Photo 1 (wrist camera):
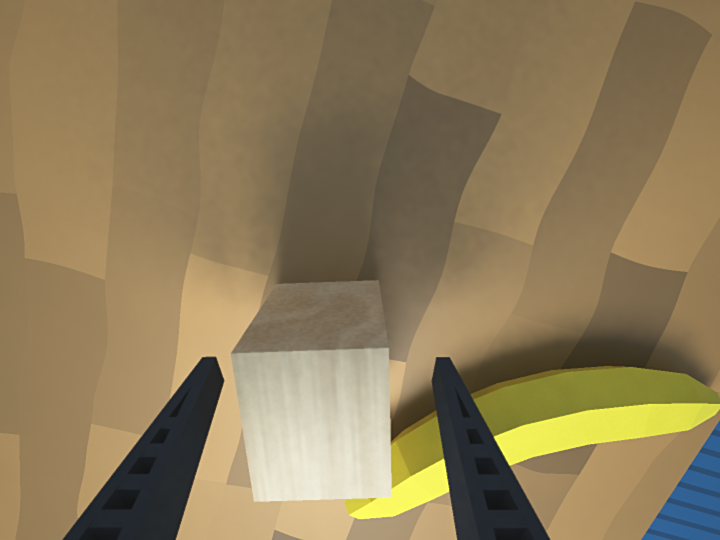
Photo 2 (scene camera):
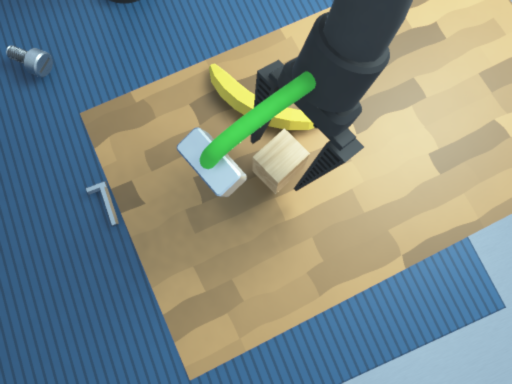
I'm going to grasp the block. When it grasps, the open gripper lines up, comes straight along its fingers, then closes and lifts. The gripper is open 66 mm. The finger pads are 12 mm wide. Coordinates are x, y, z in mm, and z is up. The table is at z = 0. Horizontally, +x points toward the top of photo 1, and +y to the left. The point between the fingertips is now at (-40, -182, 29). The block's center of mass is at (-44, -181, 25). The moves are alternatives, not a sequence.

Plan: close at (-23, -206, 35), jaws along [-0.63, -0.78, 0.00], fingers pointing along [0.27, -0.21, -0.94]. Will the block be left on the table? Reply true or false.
true

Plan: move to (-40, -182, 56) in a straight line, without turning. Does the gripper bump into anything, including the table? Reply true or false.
false

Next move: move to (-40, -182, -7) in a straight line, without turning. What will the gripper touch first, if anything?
The table

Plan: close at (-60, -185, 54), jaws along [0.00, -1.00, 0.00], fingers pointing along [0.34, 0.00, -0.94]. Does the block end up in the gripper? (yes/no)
no

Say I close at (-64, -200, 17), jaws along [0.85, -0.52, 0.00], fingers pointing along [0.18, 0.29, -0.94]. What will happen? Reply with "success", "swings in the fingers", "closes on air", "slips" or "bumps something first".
slips

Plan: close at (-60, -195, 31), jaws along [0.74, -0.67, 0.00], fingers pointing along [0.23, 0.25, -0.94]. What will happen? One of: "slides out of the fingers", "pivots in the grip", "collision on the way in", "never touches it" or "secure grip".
slides out of the fingers
